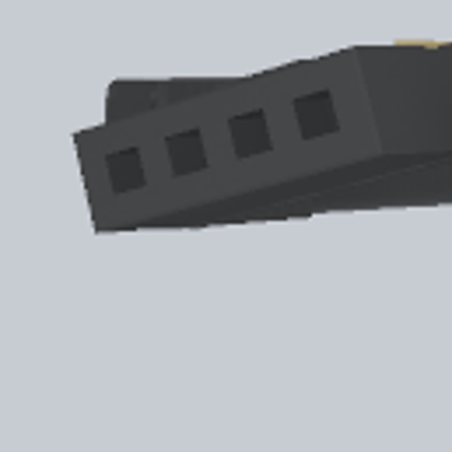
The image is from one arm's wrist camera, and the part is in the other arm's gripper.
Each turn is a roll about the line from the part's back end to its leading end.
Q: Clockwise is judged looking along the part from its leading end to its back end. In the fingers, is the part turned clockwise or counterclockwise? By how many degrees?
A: Counterclockwise, 17°
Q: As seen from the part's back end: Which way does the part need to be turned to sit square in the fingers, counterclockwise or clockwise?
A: Counterclockwise
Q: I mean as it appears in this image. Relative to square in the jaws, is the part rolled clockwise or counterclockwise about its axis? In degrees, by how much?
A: Counterclockwise, 17°
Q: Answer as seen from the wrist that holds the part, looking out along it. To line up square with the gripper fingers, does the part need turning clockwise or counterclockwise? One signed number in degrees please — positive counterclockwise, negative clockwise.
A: 17
